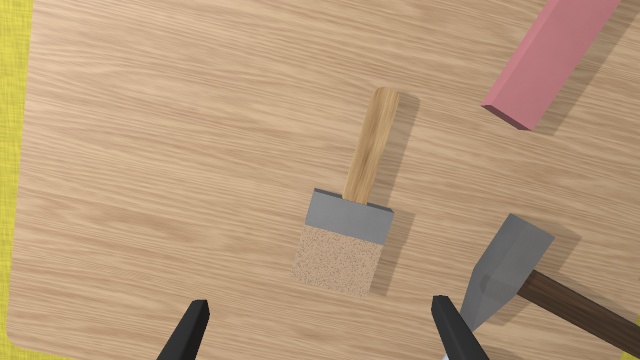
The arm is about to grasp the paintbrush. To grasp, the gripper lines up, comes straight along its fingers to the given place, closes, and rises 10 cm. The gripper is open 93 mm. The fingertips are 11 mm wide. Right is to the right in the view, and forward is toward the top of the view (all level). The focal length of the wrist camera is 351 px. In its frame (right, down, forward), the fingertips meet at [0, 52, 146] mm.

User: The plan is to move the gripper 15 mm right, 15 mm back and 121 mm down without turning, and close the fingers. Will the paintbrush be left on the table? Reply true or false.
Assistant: false

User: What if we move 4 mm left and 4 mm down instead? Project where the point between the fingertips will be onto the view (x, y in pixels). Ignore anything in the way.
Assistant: [309, 300]

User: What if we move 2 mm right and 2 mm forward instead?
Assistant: [325, 300]

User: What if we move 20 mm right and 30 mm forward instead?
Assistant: [369, 237]

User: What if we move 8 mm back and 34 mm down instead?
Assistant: [319, 285]
